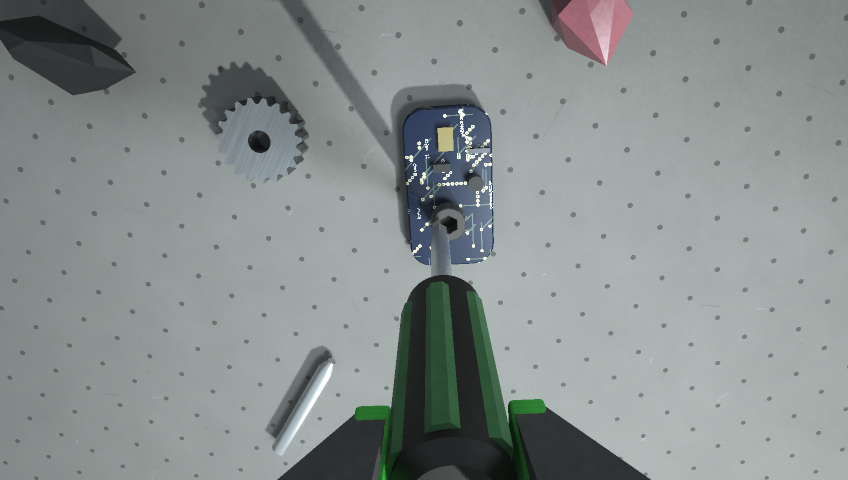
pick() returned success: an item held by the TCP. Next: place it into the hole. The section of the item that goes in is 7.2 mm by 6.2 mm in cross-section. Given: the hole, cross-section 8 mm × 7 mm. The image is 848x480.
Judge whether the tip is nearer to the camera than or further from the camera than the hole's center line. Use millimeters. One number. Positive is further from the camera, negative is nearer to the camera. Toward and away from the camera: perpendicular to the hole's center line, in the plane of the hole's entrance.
0.8

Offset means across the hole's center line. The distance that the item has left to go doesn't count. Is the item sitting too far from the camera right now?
Yes

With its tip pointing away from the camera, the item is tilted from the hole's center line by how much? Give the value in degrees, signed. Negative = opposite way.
0.0

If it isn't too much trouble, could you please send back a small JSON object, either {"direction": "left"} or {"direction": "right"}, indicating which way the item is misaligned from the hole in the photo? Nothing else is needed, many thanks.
{"direction": "left"}
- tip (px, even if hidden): [439, 231]
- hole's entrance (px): [448, 224]
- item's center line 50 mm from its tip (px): [441, 279]
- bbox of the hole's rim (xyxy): [440, 216, 457, 233]
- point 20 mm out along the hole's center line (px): [450, 240]
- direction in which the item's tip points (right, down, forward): [0.02, -0.32, 0.95]
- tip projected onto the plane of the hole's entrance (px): [438, 227]
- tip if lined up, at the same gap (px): [449, 228]
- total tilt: 0.1 degrees
